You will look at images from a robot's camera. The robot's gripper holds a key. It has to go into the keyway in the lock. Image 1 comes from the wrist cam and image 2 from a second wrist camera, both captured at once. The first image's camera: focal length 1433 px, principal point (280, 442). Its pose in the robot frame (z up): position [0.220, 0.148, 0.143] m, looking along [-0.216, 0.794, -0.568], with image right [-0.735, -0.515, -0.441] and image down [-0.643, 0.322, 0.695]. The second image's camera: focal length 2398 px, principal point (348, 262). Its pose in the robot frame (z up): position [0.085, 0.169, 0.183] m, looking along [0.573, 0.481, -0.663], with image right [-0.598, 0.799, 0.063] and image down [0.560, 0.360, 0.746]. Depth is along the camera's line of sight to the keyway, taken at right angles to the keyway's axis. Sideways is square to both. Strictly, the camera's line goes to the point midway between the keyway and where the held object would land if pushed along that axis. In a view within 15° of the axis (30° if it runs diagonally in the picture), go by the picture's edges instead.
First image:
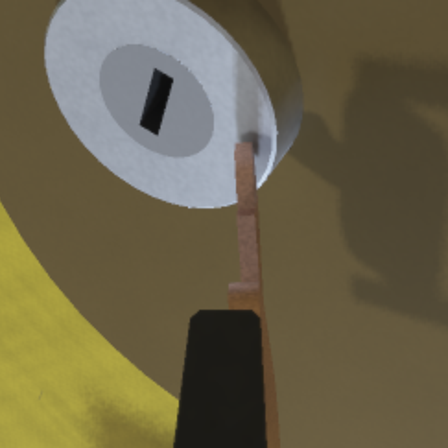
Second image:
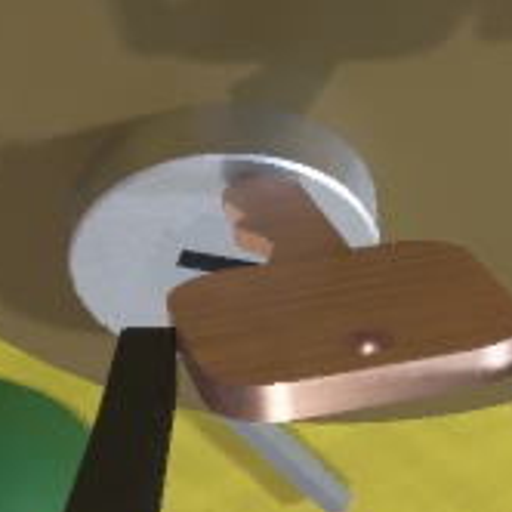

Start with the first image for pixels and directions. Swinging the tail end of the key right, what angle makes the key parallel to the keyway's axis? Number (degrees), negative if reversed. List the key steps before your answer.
Leading end at (244, 150)
20 mm back along its center line: (252, 303)
If it were straight, that would be at (153, 265)
The difference has a component of 99.5 px right
At about 9.97 px/mm, that's 99.5 / 9.97 = 10.0 mm
Its tail end leans asin(10.0 / 20) = 30° that way, so its leading end points left
Answer: -30

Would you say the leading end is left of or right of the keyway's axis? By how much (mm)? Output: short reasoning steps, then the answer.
Leading end at (244, 150), keyway at (156, 102)
Gap along the axis ≈ 0.8 mm
Pushed straight in, it lands at (248, 145)
Its miss has a component of 98.3 px right
Scale that way ≈ 9.34 px/mm
Offset = 98.3 / 9.34 = 10.5 mm
Answer: Right, 10.5 mm

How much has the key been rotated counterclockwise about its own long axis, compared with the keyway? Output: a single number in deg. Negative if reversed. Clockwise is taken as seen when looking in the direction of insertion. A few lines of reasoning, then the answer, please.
Across its leading end, its midline runs from (236, 150) to (253, 149)
Matched to the keyway, that would run from (236, 149) to (252, 151)
So it's rolled about 19° counterclockwise
Answer: 19

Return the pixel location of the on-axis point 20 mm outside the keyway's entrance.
(59, 212)

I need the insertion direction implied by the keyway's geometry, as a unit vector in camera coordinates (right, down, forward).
[0.44, -0.69, 0.57]

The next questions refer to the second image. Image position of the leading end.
(246, 188)

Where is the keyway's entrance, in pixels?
(225, 265)

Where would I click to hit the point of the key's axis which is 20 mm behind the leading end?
(297, 259)

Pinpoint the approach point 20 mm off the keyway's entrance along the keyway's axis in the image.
(231, 435)

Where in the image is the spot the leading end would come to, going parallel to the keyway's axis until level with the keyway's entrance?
(246, 181)

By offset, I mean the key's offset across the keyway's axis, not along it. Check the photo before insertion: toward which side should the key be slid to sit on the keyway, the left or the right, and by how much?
The left, 2.2 mm
